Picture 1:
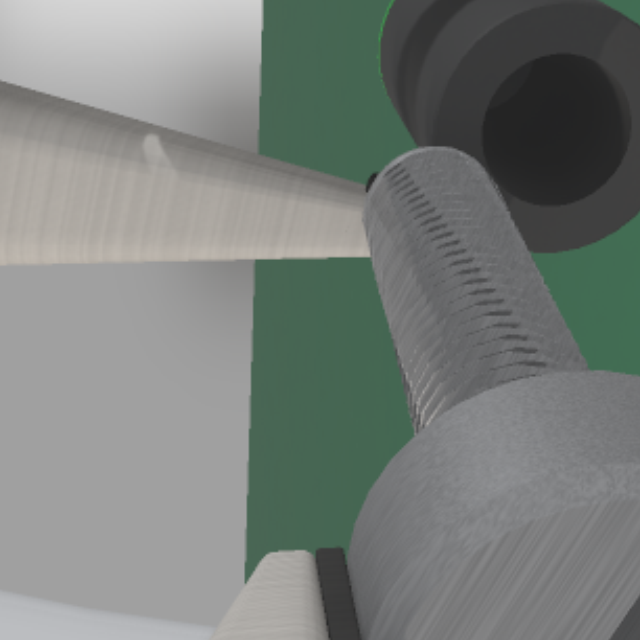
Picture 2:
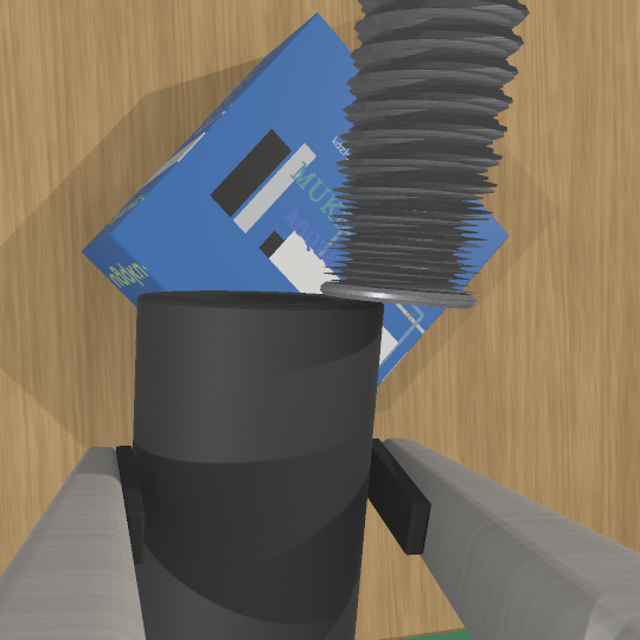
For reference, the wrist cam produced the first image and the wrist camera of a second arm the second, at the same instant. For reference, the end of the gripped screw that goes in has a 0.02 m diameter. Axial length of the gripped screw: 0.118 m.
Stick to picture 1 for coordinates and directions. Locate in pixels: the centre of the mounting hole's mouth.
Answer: [556, 131]
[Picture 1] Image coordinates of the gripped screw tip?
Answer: [431, 211]
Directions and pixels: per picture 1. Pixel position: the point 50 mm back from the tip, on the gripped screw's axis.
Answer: [481, 348]
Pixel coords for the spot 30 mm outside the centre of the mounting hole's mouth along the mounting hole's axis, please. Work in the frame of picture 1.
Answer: [607, 181]
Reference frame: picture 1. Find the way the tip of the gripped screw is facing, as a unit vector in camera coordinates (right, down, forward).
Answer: [-0.03, -0.51, 0.86]
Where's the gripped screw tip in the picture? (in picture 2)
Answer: [394, 300]
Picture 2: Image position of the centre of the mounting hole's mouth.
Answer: [257, 297]
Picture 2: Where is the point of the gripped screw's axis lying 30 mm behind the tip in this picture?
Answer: [433, 56]
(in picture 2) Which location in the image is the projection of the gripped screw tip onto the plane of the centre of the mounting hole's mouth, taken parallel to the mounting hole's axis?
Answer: [394, 306]
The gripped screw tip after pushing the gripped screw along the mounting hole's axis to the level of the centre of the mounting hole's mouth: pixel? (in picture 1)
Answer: [430, 210]
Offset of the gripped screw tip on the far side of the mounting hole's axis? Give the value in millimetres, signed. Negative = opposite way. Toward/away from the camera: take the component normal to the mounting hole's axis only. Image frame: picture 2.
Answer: -9.4
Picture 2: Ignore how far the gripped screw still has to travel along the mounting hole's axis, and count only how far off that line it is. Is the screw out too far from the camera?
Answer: No
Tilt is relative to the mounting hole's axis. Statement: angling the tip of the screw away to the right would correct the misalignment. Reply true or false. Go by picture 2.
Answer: true
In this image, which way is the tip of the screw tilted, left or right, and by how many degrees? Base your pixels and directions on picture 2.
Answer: Left, 4 degrees
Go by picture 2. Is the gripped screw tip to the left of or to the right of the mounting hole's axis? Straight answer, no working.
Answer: Right
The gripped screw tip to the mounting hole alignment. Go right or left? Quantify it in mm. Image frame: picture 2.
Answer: Left, 18.3 mm
